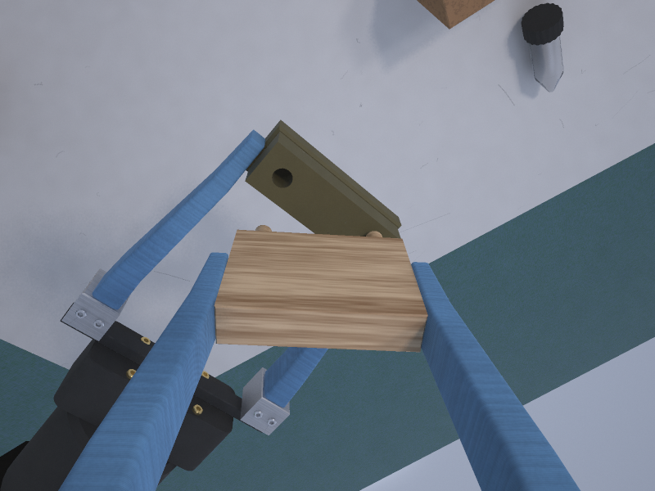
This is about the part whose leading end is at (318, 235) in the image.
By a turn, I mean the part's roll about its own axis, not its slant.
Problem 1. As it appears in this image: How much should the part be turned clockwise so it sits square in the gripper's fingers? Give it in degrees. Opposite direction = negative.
0
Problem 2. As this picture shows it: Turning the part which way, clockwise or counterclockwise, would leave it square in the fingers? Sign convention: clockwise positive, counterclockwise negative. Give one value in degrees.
0
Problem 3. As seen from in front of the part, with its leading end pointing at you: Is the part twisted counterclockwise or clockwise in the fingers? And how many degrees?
0 deg
